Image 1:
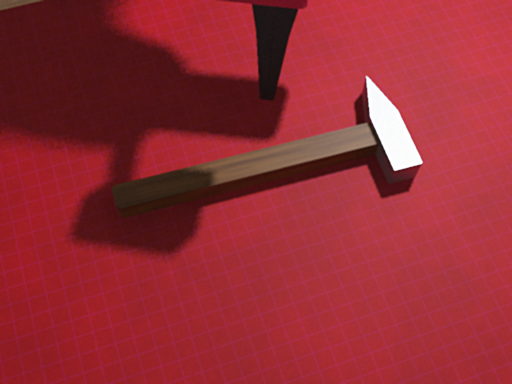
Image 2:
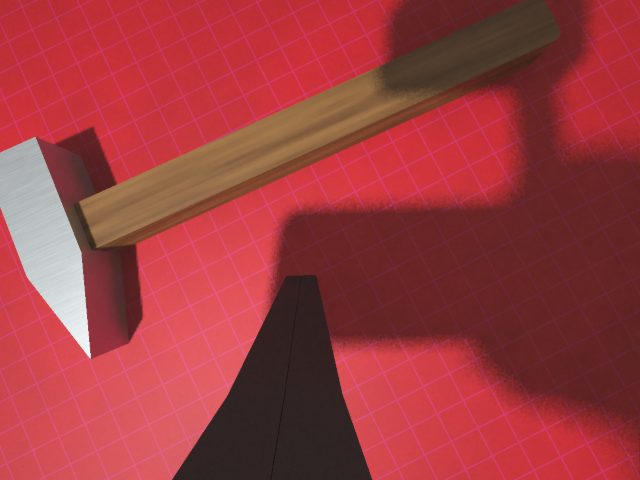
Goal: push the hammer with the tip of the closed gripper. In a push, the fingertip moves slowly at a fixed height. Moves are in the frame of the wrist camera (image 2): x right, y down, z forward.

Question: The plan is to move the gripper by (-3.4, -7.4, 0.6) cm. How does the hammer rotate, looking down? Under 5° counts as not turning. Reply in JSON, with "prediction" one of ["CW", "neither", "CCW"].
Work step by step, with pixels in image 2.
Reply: The push goes from (302, 282) to (217, 96).
In image 2, it goes mostly up.
The center of mass is at (100, 218). Projected to the push's height, it's at (95, 218).
The push's line passes right of the center of mass.
Pushing up, right of the center of mass, turns it counterclockwise.
Answer: {"prediction": "CCW"}

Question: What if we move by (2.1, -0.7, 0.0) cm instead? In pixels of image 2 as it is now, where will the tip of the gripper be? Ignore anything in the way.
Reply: (356, 264)

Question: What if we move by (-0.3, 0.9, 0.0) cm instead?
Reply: (294, 305)

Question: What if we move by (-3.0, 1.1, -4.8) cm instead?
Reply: (159, 359)
